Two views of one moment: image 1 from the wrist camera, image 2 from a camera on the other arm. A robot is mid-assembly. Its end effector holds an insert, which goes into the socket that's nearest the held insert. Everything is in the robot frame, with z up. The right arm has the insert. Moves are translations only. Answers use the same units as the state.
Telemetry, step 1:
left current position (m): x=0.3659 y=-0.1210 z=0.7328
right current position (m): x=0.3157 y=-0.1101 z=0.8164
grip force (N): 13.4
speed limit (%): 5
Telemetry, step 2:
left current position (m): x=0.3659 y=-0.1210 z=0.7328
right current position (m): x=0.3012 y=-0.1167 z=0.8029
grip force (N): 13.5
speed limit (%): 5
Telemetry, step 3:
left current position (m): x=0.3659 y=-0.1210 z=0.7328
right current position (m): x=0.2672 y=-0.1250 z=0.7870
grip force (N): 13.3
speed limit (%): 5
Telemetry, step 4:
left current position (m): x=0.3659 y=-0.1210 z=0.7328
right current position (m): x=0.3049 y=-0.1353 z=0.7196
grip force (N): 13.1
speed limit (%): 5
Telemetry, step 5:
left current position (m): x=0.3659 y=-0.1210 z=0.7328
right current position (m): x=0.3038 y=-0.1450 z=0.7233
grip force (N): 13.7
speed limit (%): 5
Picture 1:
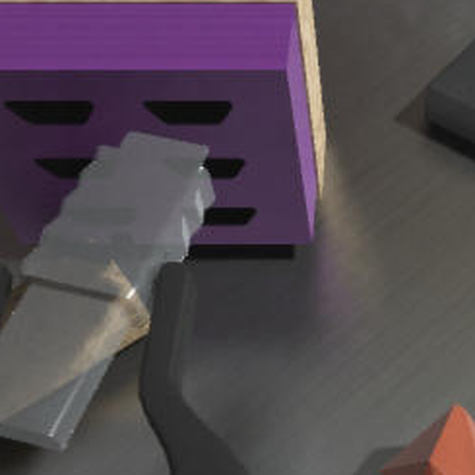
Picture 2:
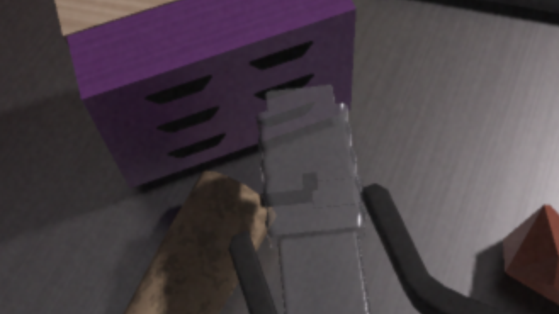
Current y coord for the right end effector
-0.1450 m
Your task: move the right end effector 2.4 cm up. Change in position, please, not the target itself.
x=0.0000 y=0.0000 z=0.0240
